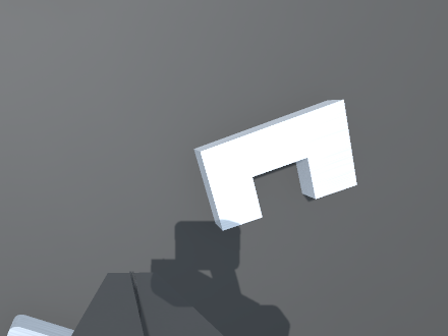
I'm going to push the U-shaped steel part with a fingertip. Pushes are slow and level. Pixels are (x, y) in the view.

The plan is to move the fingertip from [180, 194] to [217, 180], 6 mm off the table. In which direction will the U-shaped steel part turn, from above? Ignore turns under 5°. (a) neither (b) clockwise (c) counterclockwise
a

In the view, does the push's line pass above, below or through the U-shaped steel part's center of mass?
Through it

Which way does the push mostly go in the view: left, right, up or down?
right
